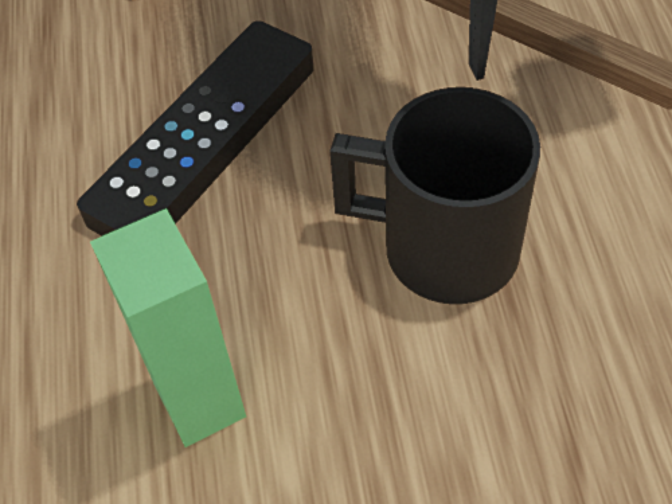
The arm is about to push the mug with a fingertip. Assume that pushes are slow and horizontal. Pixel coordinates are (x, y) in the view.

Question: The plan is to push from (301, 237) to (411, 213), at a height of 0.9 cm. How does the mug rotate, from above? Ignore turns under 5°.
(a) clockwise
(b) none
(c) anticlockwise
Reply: a
